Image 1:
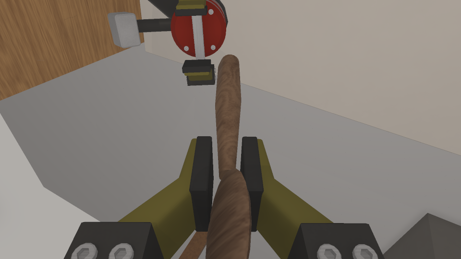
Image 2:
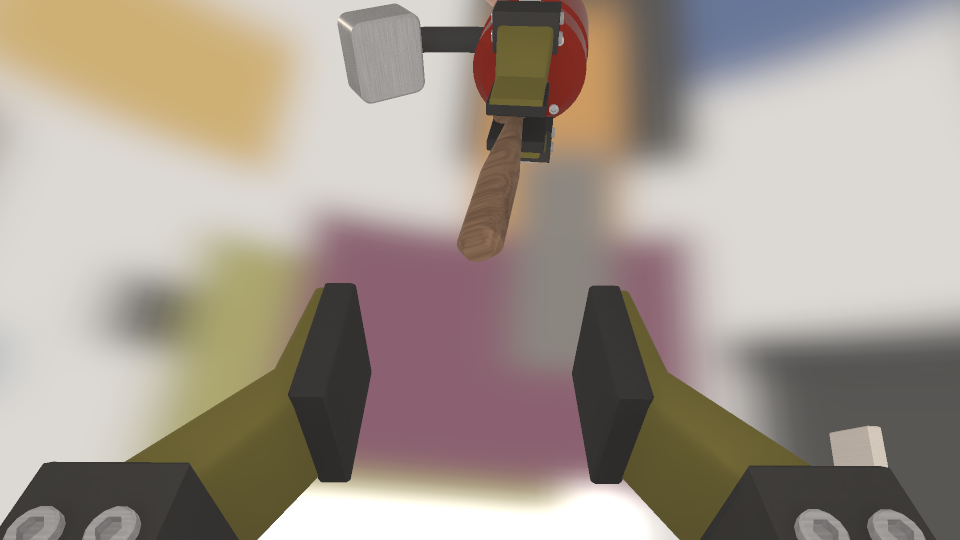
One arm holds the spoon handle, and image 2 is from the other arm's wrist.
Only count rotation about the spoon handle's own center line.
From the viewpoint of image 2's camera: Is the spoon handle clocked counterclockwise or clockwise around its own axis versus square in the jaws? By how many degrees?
26° counterclockwise
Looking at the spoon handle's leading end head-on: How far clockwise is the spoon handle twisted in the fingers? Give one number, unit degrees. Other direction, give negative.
-26
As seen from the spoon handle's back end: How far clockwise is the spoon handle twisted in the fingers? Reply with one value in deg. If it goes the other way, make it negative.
26
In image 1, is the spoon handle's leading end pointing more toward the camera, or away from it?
Away
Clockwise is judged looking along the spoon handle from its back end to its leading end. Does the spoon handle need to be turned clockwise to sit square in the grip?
No
